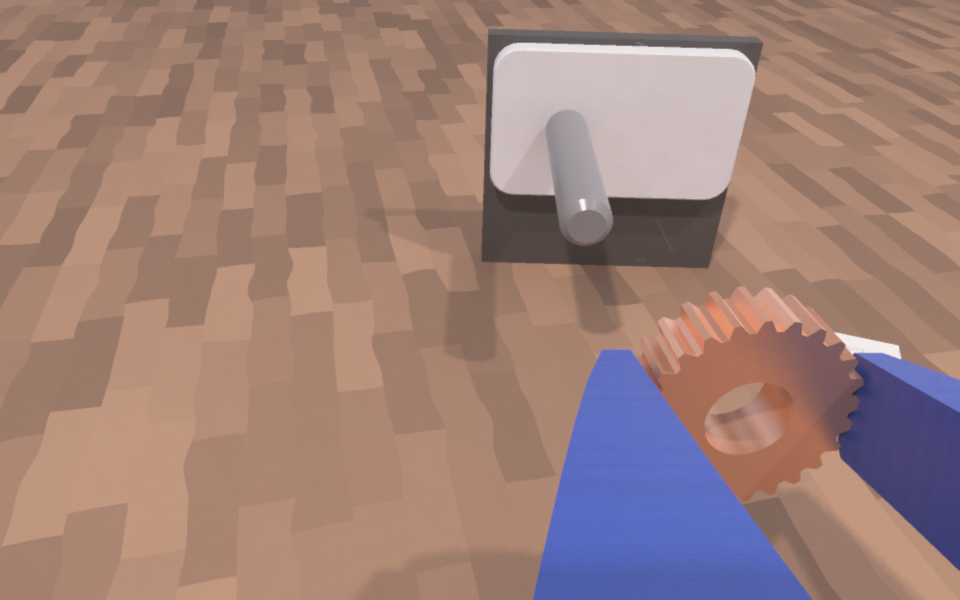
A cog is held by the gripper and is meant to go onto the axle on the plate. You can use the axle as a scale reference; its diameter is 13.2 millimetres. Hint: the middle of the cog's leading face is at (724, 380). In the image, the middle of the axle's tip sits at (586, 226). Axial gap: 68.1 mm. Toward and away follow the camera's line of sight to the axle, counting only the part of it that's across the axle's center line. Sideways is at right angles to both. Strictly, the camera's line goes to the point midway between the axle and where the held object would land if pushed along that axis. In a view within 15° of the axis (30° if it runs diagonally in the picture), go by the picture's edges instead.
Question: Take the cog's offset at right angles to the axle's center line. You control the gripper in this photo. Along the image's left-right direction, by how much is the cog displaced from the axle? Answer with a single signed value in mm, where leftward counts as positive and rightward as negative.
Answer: -16.7 mm
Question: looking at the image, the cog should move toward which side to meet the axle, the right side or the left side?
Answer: the left side
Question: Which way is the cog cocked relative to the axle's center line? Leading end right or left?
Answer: Left
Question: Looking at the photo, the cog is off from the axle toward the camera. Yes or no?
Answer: Yes
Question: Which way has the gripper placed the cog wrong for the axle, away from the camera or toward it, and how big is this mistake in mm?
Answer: Toward the camera, 5.3 mm.
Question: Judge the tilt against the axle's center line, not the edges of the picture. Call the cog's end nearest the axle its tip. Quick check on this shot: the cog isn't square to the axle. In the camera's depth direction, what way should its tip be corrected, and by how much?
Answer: Toward the camera, 2.9°
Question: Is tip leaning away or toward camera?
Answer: away
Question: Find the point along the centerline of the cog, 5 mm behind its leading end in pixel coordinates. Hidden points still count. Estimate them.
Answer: (736, 400)
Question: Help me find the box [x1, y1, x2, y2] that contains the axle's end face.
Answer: [567, 209, 606, 242]
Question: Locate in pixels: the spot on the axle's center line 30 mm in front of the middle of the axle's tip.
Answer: (602, 297)
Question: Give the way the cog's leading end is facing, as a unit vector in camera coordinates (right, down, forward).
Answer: [-0.10, -0.50, 0.86]
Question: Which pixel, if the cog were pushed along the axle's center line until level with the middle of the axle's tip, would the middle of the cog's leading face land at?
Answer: (649, 187)
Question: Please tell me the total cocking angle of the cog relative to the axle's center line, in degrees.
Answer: 8.0°
